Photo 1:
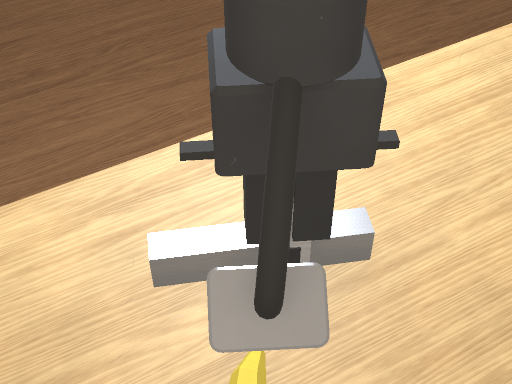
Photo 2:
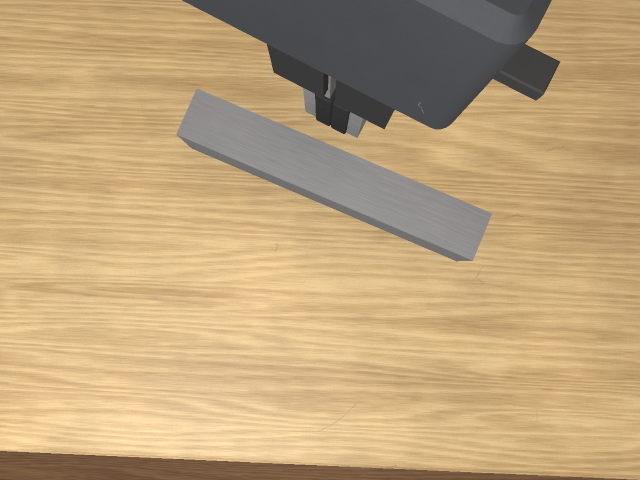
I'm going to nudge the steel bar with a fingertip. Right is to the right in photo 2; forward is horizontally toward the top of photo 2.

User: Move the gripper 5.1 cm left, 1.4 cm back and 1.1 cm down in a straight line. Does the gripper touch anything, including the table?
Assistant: Yes.
